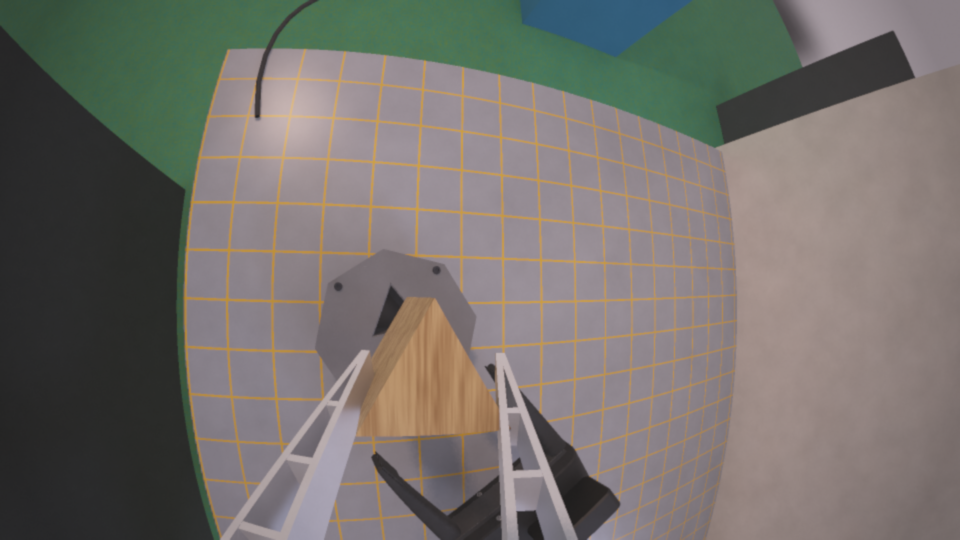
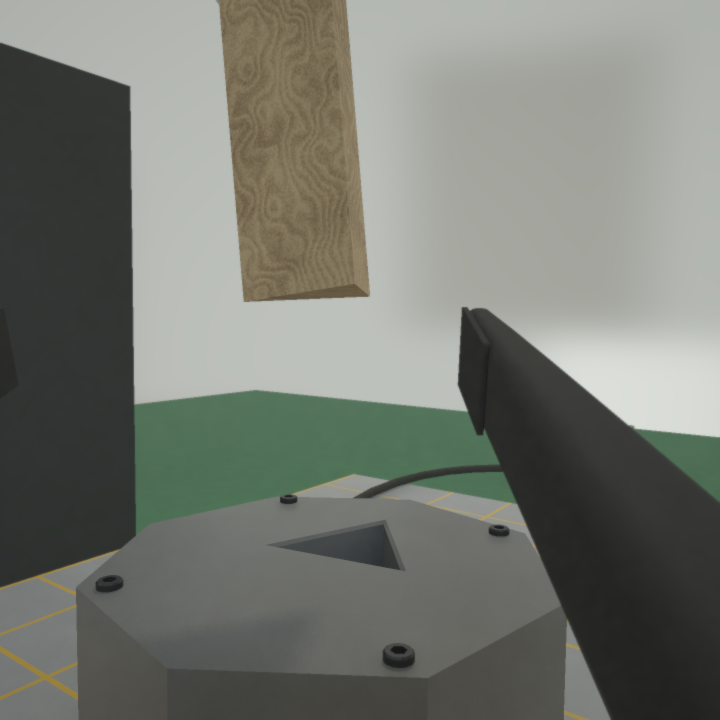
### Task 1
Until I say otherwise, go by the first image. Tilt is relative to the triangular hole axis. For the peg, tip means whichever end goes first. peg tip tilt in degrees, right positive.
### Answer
6
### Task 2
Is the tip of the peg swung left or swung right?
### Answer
It's swung right.
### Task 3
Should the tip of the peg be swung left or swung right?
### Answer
It should be swung left.
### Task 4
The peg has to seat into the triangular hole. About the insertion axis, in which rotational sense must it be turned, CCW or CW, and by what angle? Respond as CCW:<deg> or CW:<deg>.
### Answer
CCW:11
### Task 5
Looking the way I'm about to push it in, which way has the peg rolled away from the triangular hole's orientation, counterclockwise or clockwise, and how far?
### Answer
Clockwise, 11°.
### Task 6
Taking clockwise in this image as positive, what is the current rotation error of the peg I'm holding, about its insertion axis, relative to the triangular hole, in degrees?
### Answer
+11°
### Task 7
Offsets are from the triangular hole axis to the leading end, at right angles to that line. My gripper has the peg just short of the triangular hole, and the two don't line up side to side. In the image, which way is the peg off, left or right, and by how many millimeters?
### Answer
Left, 4 mm
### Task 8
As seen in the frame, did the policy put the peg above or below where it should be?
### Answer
Below
